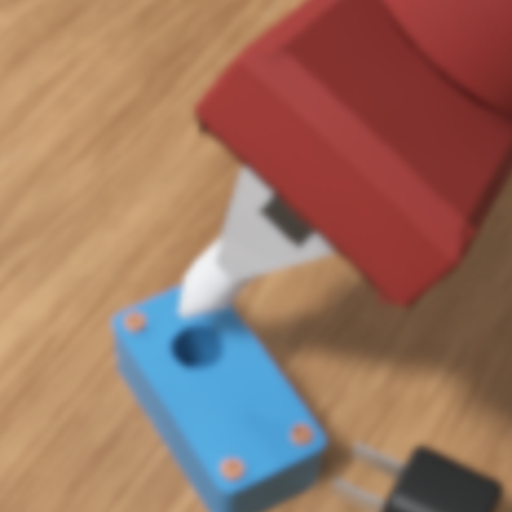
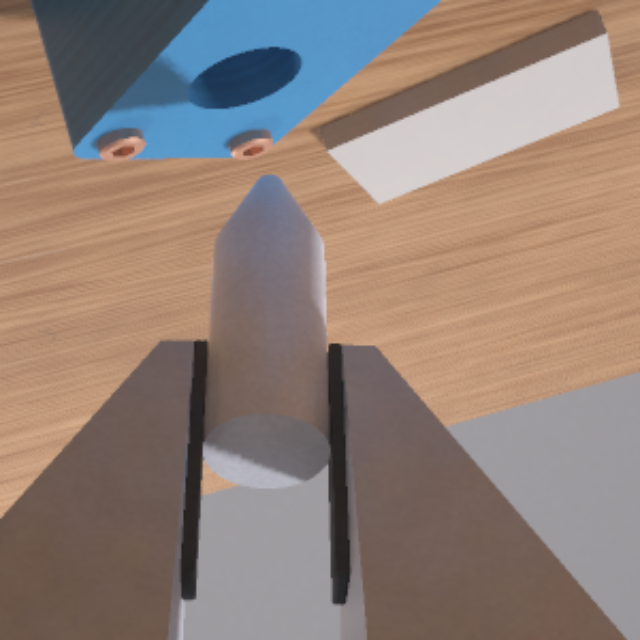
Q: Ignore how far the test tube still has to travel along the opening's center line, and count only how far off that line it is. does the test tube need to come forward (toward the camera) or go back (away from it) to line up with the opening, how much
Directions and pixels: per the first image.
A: forward, 2 mm
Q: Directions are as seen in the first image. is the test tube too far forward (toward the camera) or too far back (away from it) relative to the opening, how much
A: too far back, 2 mm
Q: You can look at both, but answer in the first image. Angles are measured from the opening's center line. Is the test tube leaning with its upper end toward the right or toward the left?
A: Its upper end is leaning toward the right.
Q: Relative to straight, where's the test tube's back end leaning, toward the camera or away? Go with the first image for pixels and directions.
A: It's leaning away from the camera.
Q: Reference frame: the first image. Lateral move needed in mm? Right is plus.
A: 3 mm
